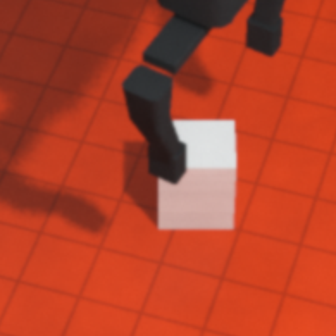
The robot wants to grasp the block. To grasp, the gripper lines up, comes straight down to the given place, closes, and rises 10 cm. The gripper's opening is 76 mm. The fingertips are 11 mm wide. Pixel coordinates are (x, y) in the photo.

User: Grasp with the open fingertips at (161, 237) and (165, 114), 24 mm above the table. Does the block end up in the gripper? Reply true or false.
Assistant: true
